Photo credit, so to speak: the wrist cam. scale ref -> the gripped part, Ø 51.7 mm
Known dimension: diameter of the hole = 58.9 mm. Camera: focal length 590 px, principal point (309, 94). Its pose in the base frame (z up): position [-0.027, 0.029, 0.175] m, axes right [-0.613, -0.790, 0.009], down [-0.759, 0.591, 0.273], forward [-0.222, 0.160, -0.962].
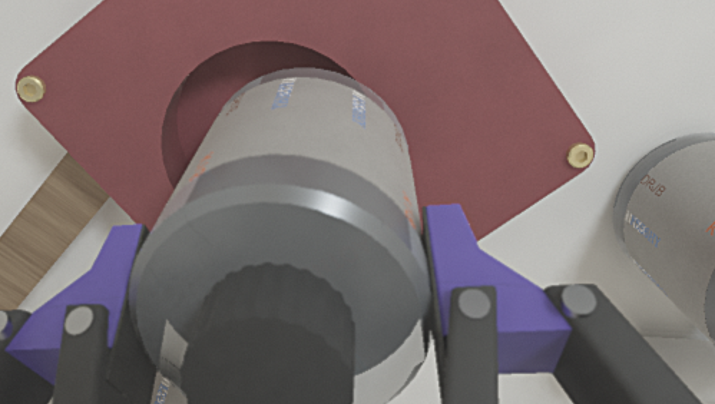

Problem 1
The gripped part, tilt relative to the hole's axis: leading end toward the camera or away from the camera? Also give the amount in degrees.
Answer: toward, 5.6°

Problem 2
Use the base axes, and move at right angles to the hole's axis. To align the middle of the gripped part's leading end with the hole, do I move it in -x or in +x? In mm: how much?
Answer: +x, 7 mm

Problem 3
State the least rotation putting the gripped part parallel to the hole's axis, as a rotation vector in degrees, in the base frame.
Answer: [7, 1, 0]

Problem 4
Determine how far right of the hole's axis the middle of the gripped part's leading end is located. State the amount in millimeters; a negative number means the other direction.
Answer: +10

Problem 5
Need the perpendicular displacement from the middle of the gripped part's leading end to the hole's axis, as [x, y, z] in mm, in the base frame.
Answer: [6.7, 7.5, 0.0]

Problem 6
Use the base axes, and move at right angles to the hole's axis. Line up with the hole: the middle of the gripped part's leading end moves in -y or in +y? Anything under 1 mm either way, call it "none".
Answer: +y

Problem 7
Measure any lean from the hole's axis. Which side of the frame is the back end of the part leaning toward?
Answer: Left

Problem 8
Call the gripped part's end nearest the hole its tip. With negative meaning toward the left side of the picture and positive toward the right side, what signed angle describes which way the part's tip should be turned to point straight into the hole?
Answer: -4.9°

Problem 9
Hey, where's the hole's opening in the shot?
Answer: (270, 148)

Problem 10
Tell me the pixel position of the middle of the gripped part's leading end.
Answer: (307, 159)

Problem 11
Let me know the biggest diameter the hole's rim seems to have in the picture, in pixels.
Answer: 218 px

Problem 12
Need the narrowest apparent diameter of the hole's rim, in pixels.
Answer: 203 px

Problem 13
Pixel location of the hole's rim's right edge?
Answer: (378, 155)

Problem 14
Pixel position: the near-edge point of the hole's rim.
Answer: (276, 41)

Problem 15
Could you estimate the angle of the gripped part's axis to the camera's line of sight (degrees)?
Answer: 27.9°

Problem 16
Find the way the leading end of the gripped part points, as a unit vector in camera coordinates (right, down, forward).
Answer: [0.08, -0.36, 0.93]

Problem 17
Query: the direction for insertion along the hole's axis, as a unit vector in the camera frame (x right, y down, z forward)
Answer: [-0.01, -0.27, 0.96]

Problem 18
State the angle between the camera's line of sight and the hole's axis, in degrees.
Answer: 21.3°

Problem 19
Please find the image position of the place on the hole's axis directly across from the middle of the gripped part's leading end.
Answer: (269, 157)

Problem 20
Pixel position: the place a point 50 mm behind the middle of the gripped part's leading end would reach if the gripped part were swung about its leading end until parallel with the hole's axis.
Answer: (309, 266)

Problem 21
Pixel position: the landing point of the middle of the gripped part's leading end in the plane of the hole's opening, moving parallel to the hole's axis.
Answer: (307, 150)
